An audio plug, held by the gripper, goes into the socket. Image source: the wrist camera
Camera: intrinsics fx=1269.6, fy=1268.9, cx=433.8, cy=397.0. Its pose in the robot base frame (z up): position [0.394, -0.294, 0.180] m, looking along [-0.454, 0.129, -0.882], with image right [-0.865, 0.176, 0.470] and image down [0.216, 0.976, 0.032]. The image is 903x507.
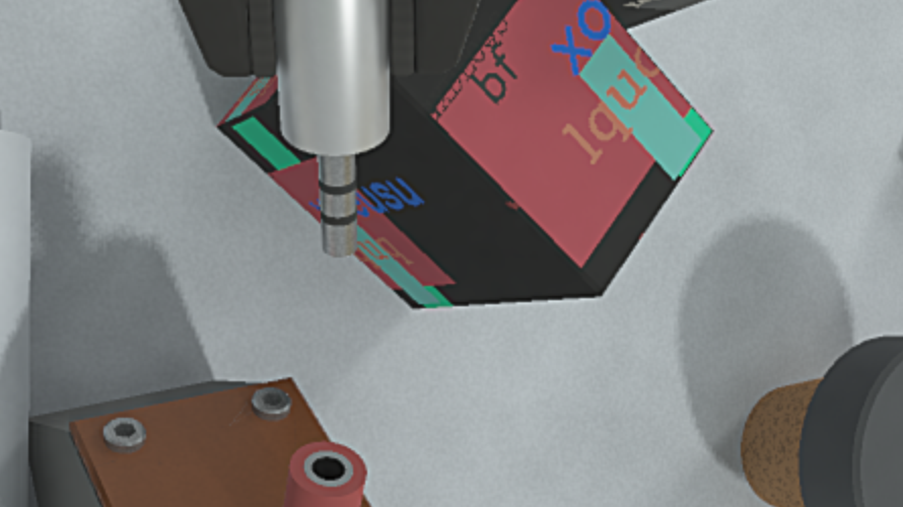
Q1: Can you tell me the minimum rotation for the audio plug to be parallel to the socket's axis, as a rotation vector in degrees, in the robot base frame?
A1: [-3, -5, -6]

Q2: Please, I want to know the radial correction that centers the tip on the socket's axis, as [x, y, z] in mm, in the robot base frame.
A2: [-1.2, 1.9, 2.3]

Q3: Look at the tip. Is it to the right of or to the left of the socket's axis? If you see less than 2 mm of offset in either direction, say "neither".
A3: left

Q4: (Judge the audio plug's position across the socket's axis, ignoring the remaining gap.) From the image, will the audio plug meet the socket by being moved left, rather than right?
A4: No

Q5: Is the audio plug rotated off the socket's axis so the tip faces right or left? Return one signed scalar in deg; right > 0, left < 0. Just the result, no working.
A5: 9

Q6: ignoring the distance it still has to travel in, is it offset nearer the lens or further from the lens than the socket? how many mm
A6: further from the lens, 1.9 mm

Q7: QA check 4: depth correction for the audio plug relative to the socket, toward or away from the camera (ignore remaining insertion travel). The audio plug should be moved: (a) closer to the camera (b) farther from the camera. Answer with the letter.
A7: a

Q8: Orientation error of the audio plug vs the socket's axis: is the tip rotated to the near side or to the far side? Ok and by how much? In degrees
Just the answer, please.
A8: far side, 1 degree

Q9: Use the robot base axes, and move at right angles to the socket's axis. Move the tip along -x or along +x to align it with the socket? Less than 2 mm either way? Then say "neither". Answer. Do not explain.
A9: neither

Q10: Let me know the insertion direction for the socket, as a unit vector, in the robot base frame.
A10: [0.02, 0.77, -0.64]

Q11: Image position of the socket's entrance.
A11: [328, 468]

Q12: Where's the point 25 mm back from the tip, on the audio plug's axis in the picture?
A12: [331, 13]

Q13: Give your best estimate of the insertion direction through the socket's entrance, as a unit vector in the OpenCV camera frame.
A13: [-0.18, 0.74, 0.65]

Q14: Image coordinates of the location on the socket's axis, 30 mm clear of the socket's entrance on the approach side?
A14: [366, 252]

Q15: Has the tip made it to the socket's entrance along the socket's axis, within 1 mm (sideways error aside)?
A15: no

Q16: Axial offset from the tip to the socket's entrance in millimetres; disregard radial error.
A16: 28.3 mm

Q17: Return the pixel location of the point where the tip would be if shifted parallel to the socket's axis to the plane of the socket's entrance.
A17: [307, 453]

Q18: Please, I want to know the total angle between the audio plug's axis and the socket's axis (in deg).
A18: 9 degrees
